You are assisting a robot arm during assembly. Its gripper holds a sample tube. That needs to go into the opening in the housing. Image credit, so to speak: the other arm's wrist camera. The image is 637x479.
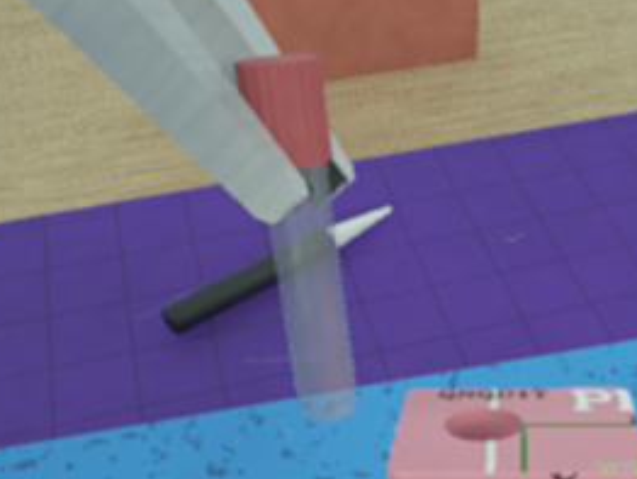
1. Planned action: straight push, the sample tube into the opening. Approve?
No. Tilt the sample tube's back end 3° right and 2° to the far side, pivoting on its tip. Shift the sample tube 21.9 mm right and 7.1 mm to the near side. Then slide it straight in.
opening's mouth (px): (483, 424)
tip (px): (329, 409)
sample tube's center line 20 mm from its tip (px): (310, 279)
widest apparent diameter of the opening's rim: 79 px
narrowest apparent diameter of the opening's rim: 34 px
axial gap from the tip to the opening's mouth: 0.4 mm
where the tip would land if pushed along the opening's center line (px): (329, 412)
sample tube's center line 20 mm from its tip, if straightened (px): (317, 276)
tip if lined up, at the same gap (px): (483, 421)
